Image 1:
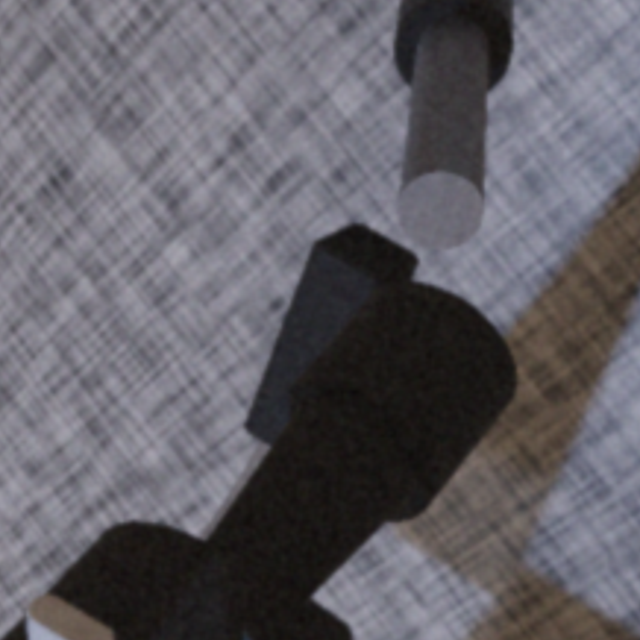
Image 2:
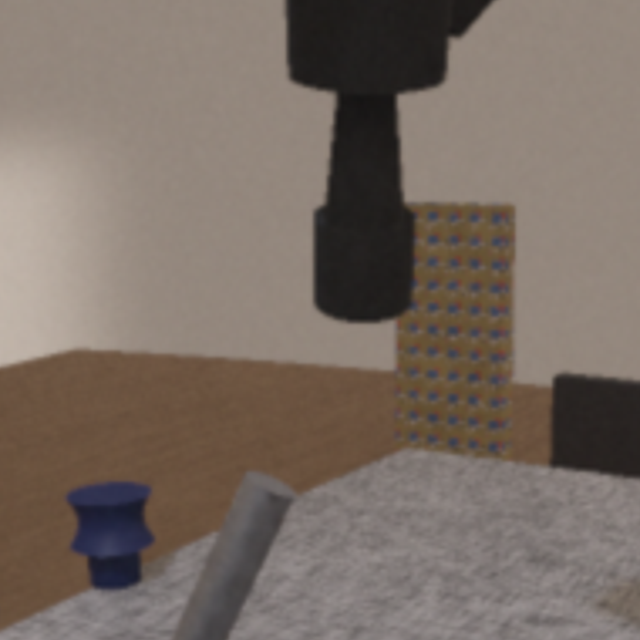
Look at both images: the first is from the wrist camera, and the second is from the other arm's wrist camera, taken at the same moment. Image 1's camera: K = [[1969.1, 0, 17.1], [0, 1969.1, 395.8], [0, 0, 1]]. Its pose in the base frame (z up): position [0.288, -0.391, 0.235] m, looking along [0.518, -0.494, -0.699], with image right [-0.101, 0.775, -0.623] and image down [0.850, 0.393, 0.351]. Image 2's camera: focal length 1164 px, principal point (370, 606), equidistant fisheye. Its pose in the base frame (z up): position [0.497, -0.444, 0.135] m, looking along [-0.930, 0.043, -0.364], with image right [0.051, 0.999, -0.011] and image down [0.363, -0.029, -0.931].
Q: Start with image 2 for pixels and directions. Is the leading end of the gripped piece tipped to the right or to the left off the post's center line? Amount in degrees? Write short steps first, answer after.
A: Leading end at (362, 302)
30 mm back along its center line: (367, 66)
If it were straight, that would be at (470, 86)
The difference has a component of 97.4 px to the left
At about 8.6 px/mm, that's 97.4 / 8.6 = 11.3 mm
Its tail end leans asin(11.3 / 30) = 22° that way, so its leading end points to the right
Final answer: right, 22 degrees
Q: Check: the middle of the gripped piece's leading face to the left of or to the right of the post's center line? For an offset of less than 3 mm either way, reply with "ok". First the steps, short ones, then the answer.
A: Leading end at (362, 302), post at (271, 484)
Gap along the axis ≈ 25.5 mm
Pushed straight on, it lands at (275, 483)
Its miss has a component of 4.1 px to the right
Scale that way ≈ 7.86 px/mm
Offset = 4.1 / 7.86 = 0.5 mm
Final answer: ok
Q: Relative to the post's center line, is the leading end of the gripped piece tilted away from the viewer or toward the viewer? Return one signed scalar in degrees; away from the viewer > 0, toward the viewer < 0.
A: 23
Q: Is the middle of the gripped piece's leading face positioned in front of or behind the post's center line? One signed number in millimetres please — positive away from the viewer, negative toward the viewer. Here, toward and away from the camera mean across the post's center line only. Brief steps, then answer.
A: Image 2: leading end at (362, 302), post at (271, 484)
Image 1: leading end at (440, 348), post at (440, 211)
Let g be the gap along the axis, d the offset away from image 2's camera, and s the offset to the right in image 2
s ≈ 0.5 mm
In image 2 it looks 25.0 mm out along the axis: 0.97 g + 0.25 d = 25.0
In image 1 it looks 9.5 mm out along the axis: 0.41 g - 0.89 d + 0.2 s = 9.5
Solving: g = 25.5 mm, d = 1.2 mm
Final answer: 1.2
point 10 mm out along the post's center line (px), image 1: (436, 264)
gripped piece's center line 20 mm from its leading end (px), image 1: (285, 534)
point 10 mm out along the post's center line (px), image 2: (304, 413)
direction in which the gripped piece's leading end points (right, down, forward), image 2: [-0.02, 0.76, 0.65]
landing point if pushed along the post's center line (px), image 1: (450, 200)
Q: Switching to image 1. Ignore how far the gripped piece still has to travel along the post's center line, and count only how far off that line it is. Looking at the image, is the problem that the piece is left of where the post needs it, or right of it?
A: It's right of it.
